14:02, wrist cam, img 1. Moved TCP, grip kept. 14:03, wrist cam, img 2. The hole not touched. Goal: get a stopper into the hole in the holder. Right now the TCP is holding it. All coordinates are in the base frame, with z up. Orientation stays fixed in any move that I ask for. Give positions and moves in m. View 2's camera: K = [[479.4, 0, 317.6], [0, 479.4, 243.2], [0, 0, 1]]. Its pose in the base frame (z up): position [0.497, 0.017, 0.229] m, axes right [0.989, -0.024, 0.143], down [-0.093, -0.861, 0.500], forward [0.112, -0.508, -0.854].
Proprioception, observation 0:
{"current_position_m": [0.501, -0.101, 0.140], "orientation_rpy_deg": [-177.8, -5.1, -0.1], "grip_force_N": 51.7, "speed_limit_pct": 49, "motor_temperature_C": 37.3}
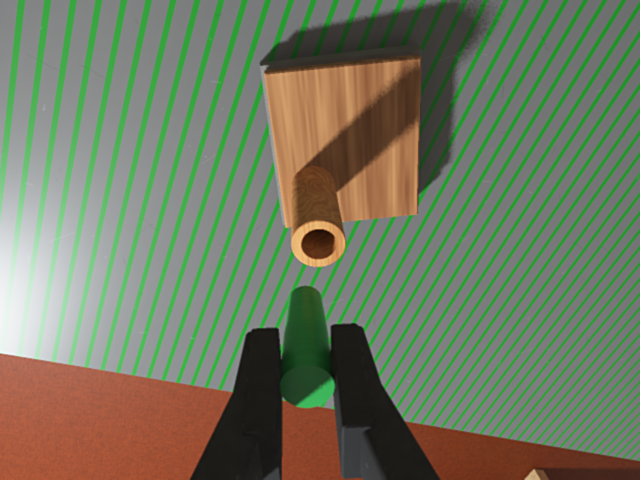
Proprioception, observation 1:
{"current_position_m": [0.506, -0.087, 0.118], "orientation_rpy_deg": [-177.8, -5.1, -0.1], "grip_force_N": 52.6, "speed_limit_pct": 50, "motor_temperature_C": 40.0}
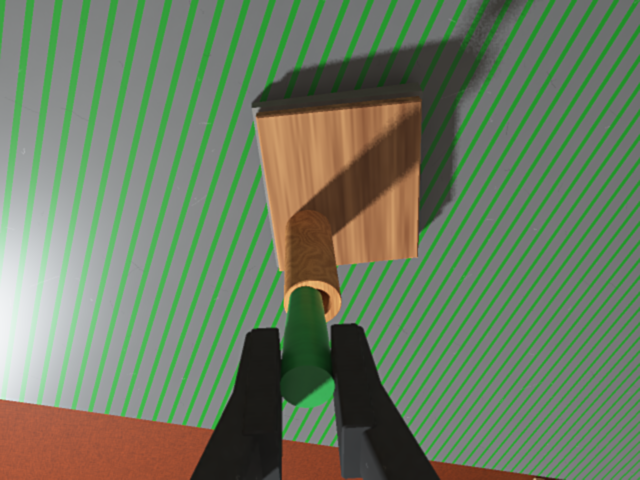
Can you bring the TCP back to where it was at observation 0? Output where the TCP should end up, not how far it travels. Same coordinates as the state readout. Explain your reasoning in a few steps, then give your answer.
Now at [0.506, -0.087, 0.118]
Move by [-0.005, -0.014, 0.022]
x: 0.506 - 0.005 = 0.501
y: -0.087 - 0.014 = -0.101
z: 0.118 + 0.022 = 0.140
Final answer: [0.501, -0.101, 0.140]
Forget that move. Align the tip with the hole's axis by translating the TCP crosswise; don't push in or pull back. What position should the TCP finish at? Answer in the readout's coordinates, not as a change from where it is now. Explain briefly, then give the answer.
Now at [0.506, -0.087, 0.118]
Move by [0.003, -0.009, 0.000]
x: 0.506 + 0.003 = 0.509
y: -0.087 - 0.009 = -0.096
z: 0.118 + 0.000 = 0.118
Final answer: [0.509, -0.096, 0.118]
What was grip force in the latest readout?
52.6 N
